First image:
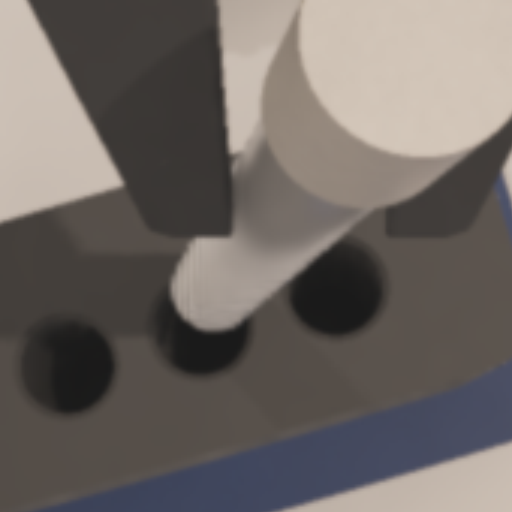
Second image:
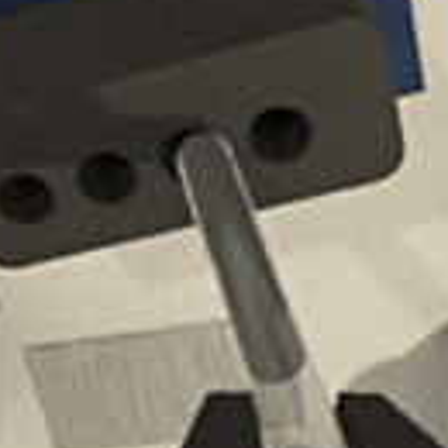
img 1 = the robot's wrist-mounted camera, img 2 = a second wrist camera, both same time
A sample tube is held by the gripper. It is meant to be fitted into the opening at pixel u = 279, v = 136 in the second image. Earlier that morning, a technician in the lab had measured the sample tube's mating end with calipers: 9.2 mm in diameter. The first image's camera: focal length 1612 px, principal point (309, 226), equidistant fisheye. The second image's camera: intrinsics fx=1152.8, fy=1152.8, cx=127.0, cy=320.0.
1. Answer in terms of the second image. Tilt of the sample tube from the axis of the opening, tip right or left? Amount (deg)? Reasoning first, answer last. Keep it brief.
Tip at (203, 155)
50 mm back along its center line: (265, 329)
If it were straight, that would be at (210, 332)
The difference has a component of 54.9 px right
At about 7.45 px/mm, that's 54.9 / 7.45 = 7.4 mm
Its back end leans asin(7.4 / 50) = 9° that way, so its tip points left
So: left, 9°

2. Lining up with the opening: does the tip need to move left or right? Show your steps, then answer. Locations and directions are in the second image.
Tip at (203, 155), opening at (279, 136)
Gap along the axis ≈ 5.5 mm
Pushed straight in, it lands at (202, 140)
Its miss has a component of 76.9 px left
Scale that way ≈ 5.81 px/mm
Offset = 76.9 / 5.81 = 13.2 mm
So: right
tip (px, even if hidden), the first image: (213, 289)
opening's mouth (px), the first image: (335, 287)
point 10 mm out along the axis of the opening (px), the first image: (337, 276)
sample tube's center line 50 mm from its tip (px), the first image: (272, 217)
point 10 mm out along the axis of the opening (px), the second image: (283, 164)
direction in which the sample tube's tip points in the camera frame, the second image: [-0.12, -0.59, 0.80]
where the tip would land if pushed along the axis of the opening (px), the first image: (216, 294)
